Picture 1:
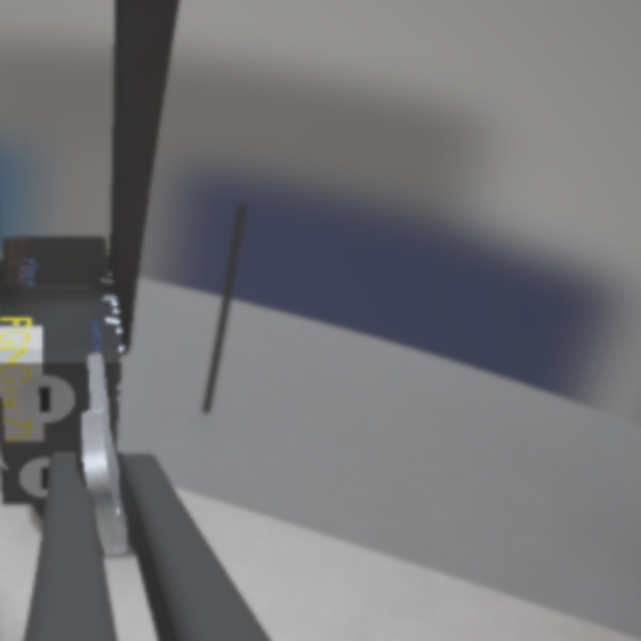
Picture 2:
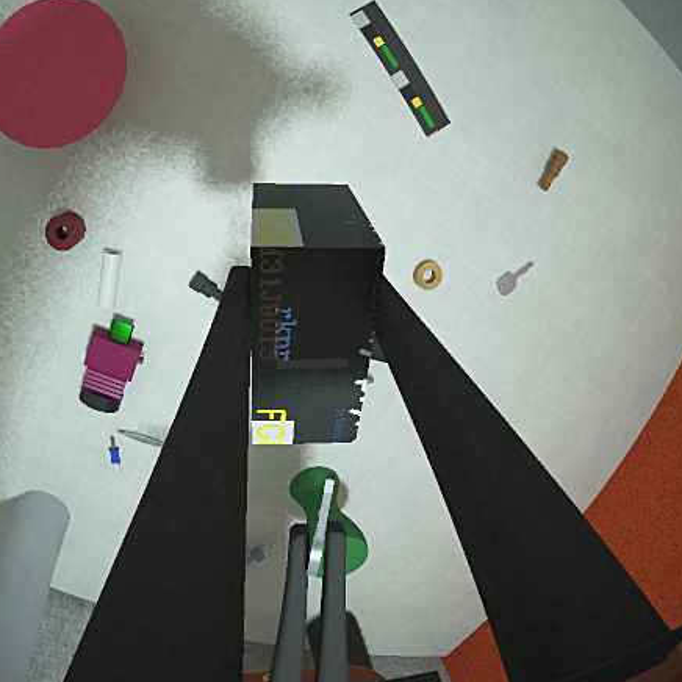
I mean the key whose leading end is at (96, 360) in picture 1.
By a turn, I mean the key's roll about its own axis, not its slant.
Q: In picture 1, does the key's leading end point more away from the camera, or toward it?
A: away
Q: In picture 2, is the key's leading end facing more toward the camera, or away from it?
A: toward
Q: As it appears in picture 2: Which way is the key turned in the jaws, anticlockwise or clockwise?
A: clockwise
